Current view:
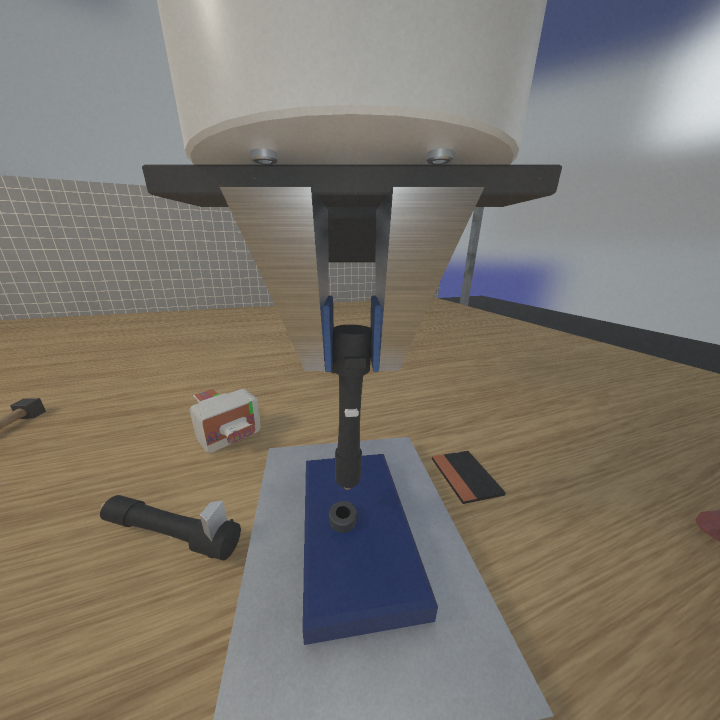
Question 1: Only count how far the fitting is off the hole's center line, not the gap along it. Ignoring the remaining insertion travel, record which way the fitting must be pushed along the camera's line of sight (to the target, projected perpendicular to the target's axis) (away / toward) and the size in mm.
Toward, 5.8 mm

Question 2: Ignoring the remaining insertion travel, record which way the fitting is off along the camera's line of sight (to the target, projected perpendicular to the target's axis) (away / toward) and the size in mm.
Away, 5.8 mm

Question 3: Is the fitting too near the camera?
No

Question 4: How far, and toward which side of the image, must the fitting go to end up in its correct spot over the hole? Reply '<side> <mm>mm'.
left 1.7mm

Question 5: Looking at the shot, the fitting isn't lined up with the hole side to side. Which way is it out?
Right

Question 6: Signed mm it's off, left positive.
-1.7 mm
